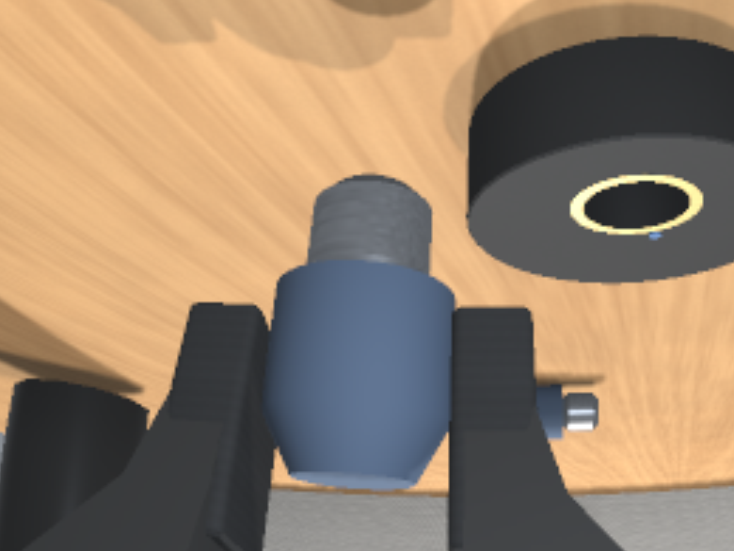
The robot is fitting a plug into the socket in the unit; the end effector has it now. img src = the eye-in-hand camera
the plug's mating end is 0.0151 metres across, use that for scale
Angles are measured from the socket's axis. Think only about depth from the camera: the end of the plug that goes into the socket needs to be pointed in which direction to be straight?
Toward the camera
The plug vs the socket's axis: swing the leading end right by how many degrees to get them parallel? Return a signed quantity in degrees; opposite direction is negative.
0.1
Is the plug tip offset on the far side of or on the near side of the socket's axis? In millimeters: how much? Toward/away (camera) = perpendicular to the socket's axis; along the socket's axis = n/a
near side, 11.0 mm
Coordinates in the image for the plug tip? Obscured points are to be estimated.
(374,195)
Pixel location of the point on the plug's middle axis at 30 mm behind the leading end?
(355,429)
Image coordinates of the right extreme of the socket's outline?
(689,206)
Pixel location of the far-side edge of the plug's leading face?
(381,214)
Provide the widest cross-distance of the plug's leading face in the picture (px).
82 px
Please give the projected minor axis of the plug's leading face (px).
40 px
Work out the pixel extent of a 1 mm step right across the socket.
6.9
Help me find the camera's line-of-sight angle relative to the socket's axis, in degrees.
64.4°
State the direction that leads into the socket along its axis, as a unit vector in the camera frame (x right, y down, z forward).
[0.02, -0.90, 0.43]
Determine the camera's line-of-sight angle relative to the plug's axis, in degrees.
60.8°
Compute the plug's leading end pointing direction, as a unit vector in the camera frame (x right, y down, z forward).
[0.02, -0.88, 0.47]
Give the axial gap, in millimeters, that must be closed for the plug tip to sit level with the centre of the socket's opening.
3.6 mm
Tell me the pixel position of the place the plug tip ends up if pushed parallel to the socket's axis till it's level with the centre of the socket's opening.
(376,170)
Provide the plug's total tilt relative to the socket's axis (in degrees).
2.8°
